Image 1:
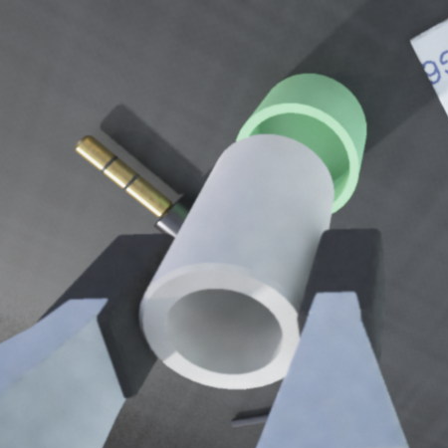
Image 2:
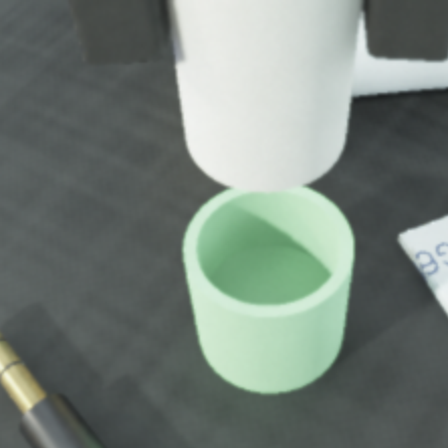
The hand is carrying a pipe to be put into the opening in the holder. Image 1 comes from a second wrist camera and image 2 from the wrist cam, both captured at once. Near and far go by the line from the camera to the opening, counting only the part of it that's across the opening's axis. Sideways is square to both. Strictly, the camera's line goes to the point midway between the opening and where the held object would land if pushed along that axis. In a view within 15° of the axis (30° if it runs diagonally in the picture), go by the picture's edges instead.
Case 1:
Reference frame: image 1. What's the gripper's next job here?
Swing the pipe's back end 3° left and 4° towards the camera, pivoting on its tip. Shift the pipe 2.2 mm right and 3.7 mm away from the camera. Then slide it straight in.
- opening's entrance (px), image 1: [297, 165]
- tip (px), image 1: [274, 190]
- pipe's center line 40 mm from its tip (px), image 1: [234, 306]
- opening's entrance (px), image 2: [268, 245]
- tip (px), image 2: [265, 129]
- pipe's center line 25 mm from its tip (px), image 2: [265, 16]
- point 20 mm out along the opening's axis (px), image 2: [266, 174]
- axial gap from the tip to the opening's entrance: 26.3 mm
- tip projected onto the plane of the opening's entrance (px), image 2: [268, 226]
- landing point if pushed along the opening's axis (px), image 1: [294, 148]
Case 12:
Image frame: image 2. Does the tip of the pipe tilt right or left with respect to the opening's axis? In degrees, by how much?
left, 1°
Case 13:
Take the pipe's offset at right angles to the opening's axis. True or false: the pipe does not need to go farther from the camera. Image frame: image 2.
True
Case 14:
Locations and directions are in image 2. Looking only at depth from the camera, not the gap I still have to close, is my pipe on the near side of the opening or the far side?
It's on the far side.
